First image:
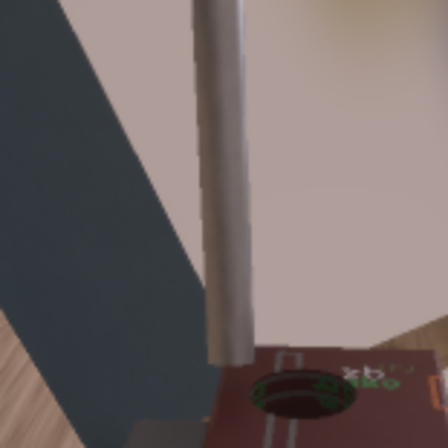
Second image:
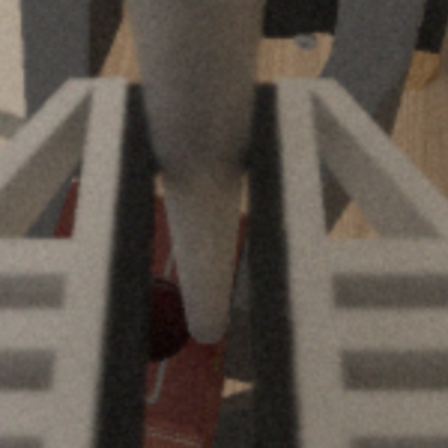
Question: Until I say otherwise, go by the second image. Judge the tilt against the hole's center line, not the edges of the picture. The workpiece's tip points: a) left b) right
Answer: b

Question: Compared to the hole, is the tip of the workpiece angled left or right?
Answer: Right.

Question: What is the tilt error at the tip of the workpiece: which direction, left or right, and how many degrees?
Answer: Right, 1.7°

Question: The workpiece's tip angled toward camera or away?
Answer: away

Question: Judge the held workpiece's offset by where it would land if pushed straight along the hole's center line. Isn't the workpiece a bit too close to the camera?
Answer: Yes

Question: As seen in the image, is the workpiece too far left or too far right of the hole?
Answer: Too far right
